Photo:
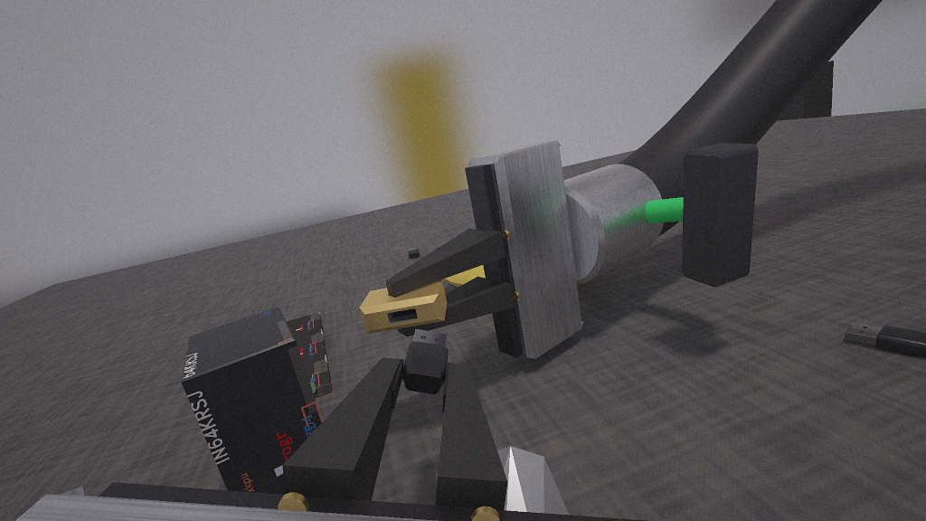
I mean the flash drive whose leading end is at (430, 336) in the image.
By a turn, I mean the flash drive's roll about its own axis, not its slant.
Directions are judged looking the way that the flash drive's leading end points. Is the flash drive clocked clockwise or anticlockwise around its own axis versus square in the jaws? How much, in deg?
Clockwise, 6°

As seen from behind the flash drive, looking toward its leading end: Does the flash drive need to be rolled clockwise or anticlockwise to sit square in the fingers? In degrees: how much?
Anticlockwise, 6°

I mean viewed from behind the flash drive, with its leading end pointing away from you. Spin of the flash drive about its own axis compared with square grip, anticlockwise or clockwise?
Clockwise

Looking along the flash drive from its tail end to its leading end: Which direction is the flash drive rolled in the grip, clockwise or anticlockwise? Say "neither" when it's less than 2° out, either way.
Clockwise
